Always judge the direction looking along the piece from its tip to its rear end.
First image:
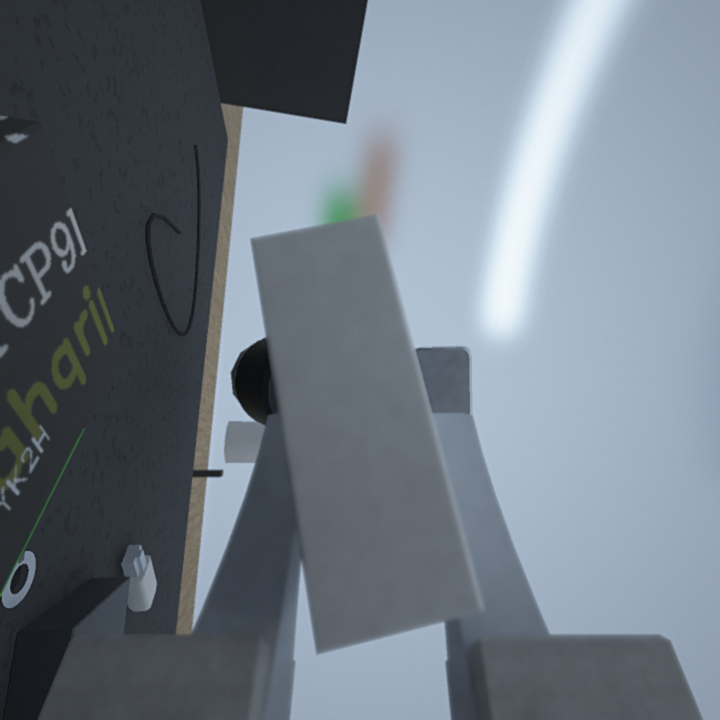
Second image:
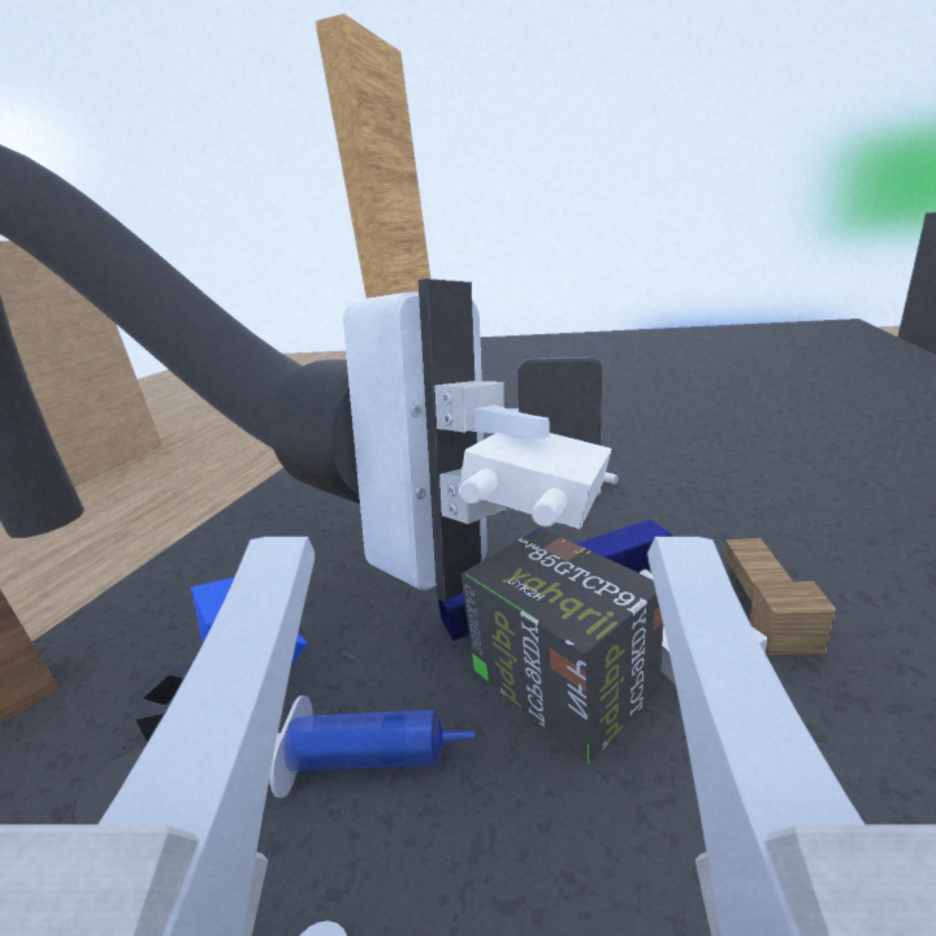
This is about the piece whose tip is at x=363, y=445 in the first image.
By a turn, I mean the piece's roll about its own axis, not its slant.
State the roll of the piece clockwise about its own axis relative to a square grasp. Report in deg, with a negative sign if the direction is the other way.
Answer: 13
